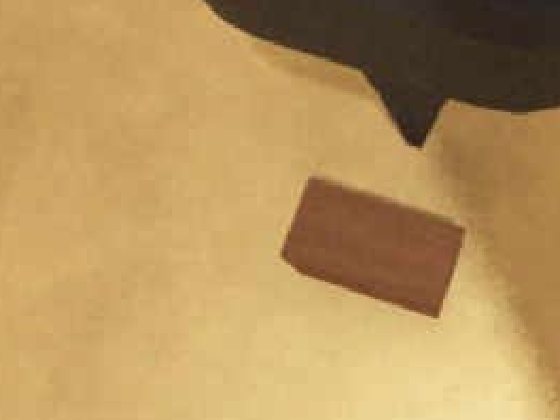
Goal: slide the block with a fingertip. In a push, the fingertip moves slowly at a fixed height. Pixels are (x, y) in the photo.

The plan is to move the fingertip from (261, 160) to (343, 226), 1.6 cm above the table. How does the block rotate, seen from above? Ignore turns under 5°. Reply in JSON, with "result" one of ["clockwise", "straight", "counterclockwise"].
{"result": "straight"}
